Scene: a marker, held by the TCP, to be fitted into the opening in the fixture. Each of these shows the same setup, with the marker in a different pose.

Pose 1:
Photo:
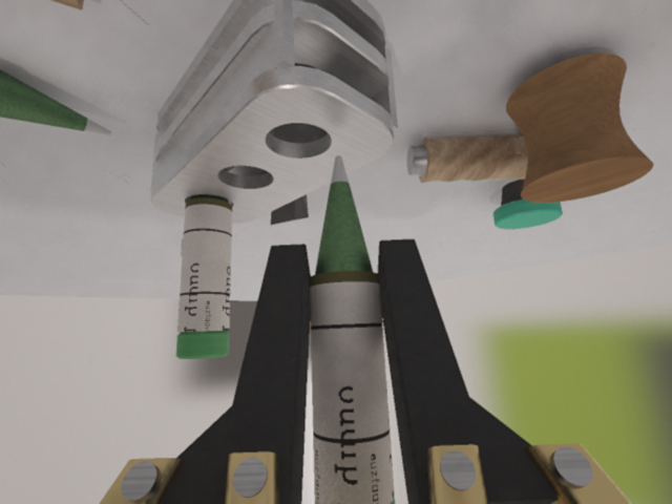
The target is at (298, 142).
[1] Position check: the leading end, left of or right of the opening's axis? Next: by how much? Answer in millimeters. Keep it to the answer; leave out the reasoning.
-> Right, 10.9 mm
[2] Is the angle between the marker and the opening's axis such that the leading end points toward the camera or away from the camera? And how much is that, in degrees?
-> 0 degrees
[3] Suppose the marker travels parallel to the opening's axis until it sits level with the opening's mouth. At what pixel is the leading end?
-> (337, 141)

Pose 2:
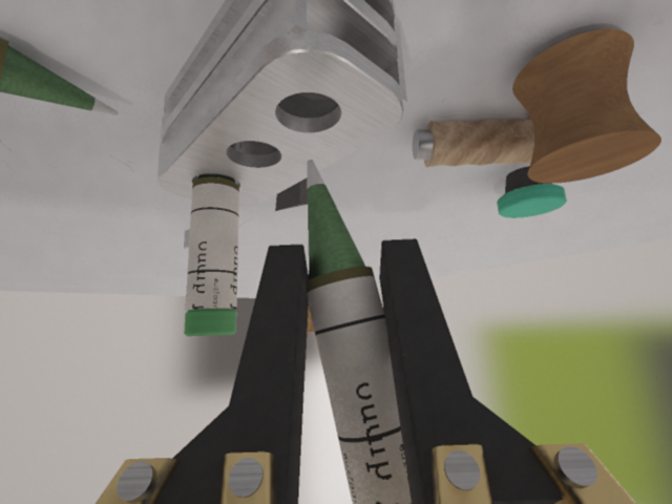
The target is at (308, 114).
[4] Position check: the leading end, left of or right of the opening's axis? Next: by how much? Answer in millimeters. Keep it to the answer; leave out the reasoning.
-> Right, 0.1 mm
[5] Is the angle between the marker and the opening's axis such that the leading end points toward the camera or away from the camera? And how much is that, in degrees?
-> Away, 2 degrees
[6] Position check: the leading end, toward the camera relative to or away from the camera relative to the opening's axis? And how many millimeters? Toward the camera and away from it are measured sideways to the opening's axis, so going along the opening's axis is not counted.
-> Away, 2.4 mm
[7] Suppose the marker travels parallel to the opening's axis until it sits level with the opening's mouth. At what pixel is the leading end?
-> (309, 119)

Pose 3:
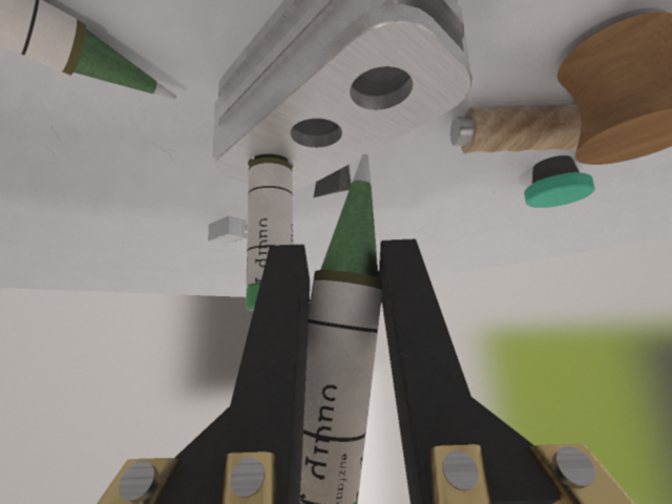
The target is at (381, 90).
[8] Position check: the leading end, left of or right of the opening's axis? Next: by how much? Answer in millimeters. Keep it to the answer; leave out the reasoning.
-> Left, 5.7 mm
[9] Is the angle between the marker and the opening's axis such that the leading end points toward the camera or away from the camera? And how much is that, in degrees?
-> Toward, 1 degree
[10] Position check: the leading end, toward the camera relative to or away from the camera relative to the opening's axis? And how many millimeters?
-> Toward, 2.6 mm
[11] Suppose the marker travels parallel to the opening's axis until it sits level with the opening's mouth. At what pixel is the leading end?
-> (360, 86)
